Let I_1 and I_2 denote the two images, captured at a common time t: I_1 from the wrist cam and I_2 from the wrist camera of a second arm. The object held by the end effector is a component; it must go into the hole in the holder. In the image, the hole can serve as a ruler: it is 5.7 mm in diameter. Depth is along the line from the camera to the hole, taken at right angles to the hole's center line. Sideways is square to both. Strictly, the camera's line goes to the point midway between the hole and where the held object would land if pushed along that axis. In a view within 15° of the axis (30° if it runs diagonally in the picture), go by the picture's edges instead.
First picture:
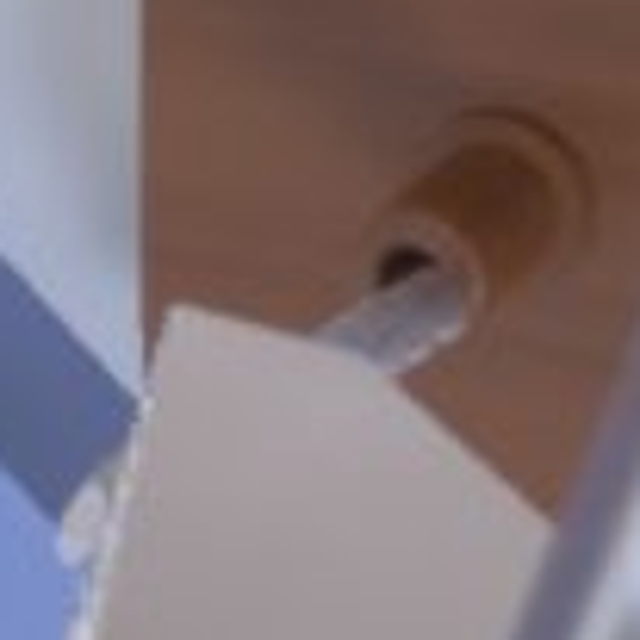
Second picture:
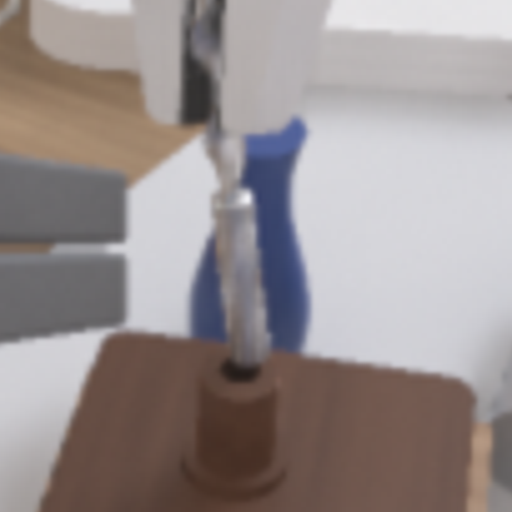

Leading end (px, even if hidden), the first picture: (437, 302)
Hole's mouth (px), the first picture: (410, 281)
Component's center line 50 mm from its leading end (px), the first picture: (148, 483)
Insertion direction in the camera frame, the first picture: [0.50, -0.40, 0.77]
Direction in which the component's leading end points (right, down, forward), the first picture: [0.45, -0.26, 0.86]
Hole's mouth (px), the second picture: (240, 369)
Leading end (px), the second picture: (250, 356)
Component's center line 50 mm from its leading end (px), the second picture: (209, 31)
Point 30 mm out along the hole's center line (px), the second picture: (251, 193)
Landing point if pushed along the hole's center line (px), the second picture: (250, 359)
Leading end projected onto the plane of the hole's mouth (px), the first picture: (440, 300)
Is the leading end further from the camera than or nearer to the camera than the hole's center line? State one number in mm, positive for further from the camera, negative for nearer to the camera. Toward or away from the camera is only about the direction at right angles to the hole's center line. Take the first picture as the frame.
-1
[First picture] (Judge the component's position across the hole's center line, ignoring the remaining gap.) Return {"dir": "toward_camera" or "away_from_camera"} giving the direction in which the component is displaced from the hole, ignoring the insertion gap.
{"dir": "toward_camera"}
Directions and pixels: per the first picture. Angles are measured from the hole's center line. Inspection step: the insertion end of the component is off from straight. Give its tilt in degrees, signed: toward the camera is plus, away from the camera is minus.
-9°
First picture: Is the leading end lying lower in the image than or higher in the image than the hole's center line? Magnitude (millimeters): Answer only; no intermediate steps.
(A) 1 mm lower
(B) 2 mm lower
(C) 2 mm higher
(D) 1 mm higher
B
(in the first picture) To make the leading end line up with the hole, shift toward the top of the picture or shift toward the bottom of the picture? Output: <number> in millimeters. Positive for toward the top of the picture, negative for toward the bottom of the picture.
2
